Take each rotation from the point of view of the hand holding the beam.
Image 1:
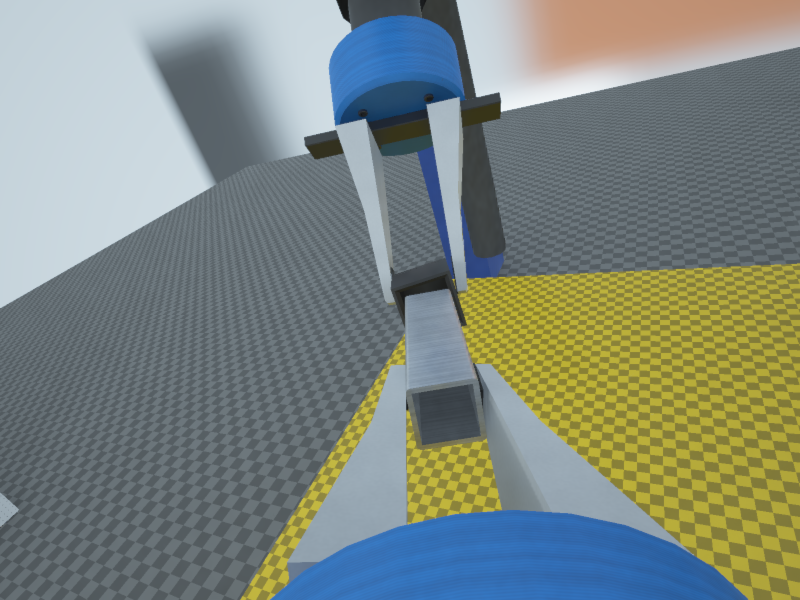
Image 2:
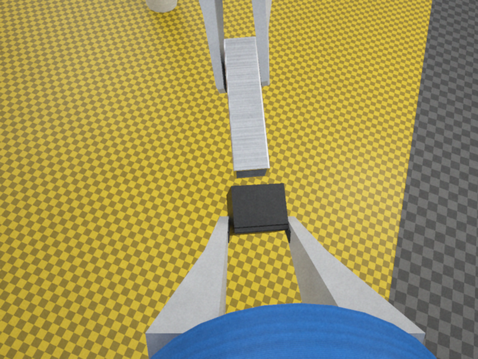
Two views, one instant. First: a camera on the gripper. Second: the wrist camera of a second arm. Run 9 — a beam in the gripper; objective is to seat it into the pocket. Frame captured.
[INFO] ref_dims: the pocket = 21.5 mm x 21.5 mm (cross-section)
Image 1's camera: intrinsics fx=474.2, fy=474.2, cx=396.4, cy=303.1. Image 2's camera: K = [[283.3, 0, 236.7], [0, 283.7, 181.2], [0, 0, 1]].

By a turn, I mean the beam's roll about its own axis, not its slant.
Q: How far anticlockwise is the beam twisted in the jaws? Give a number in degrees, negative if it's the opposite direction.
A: 10

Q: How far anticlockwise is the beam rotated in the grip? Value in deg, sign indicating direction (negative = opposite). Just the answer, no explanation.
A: 10
